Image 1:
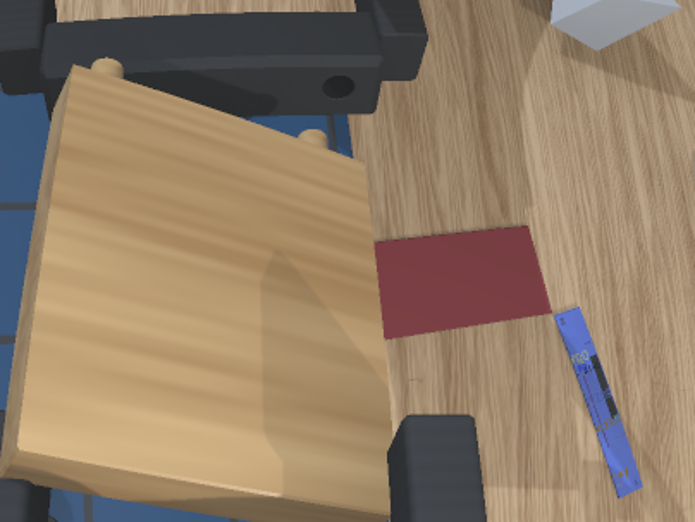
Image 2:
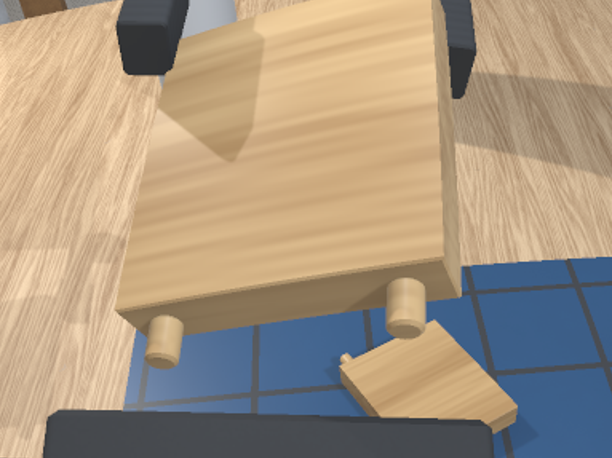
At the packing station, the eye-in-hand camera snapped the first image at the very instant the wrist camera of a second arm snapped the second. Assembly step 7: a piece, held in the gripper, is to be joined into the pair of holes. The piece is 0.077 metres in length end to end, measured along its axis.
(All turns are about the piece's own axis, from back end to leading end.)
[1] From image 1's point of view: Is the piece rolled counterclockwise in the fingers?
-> no
